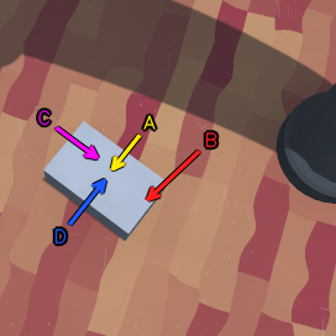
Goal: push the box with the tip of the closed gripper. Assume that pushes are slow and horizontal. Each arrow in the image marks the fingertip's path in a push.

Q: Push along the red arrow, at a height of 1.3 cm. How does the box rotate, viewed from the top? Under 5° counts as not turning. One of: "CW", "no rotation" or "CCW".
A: CW
